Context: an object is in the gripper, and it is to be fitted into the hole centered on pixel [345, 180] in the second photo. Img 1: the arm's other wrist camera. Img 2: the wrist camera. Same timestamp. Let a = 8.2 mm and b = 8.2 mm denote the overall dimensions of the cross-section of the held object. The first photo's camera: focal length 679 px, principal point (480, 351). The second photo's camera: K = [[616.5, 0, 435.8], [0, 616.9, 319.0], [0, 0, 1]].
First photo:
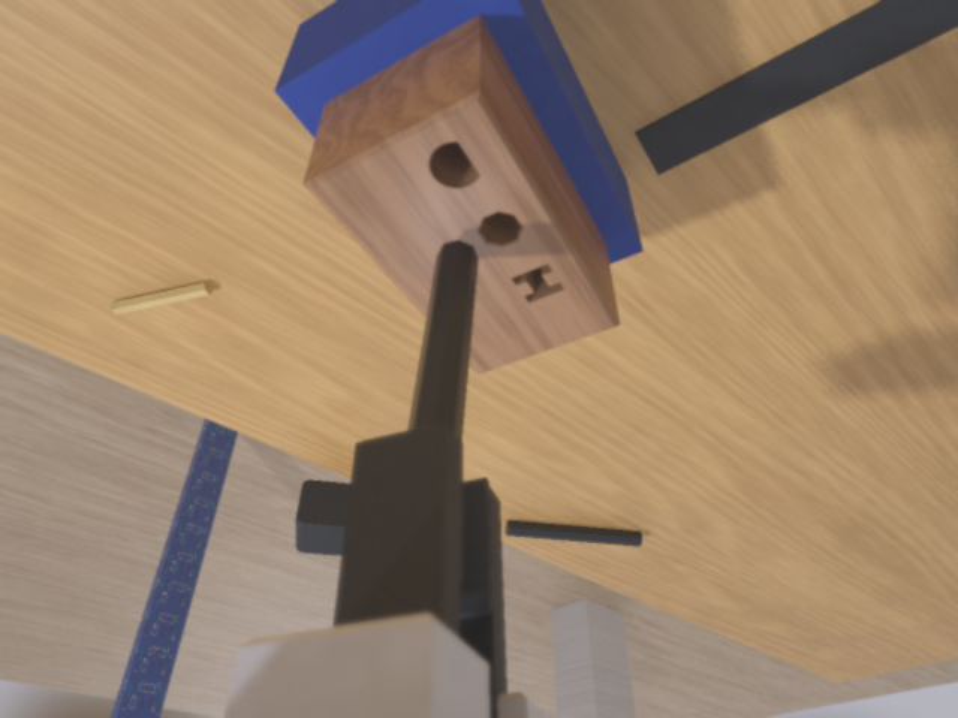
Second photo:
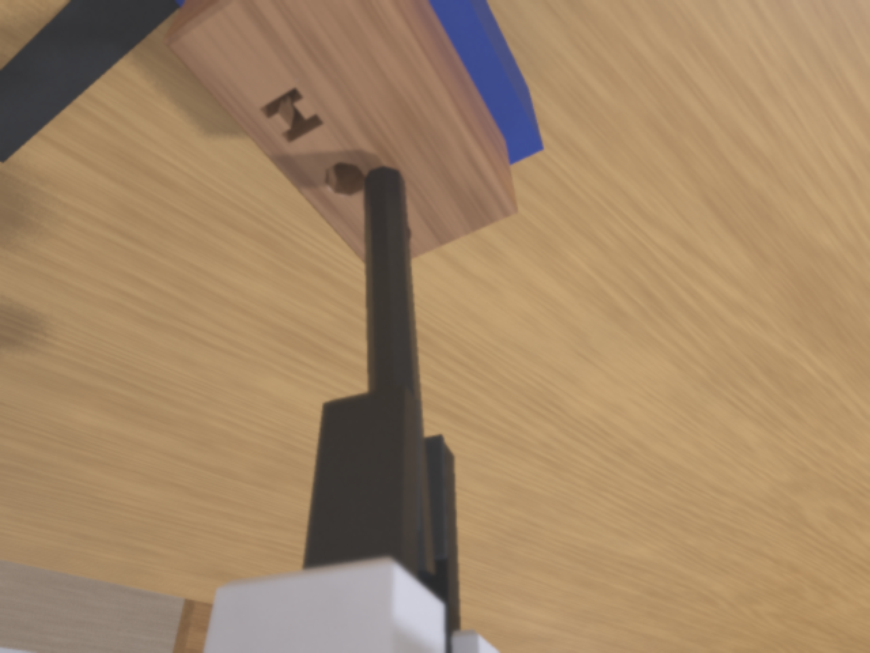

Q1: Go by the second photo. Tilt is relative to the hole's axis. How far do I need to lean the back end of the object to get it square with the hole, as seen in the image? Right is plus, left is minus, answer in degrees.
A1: -4°

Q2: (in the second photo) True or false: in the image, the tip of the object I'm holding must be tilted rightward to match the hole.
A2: True

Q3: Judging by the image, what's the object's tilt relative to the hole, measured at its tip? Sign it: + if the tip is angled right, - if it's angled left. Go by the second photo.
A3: -4°

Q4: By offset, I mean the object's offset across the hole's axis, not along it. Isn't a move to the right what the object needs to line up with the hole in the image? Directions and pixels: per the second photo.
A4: No

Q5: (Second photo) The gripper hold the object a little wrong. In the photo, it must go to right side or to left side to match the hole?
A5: Left side

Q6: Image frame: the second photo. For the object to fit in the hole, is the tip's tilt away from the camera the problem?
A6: No

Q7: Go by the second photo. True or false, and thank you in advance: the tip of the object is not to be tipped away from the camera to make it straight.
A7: False

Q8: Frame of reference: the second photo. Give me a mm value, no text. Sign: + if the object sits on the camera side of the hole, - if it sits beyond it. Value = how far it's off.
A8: 5
